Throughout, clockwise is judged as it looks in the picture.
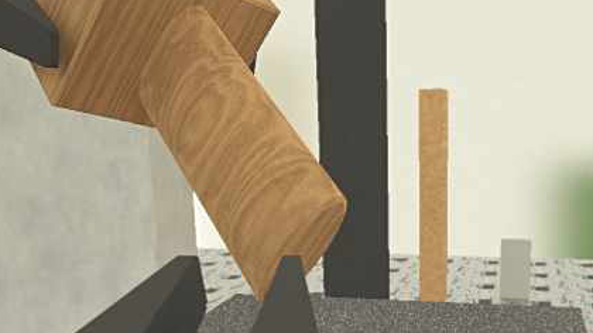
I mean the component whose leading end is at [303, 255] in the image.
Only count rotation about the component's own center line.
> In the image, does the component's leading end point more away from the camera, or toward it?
Toward
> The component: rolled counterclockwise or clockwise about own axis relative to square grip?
Clockwise
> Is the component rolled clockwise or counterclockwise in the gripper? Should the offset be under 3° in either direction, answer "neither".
Clockwise
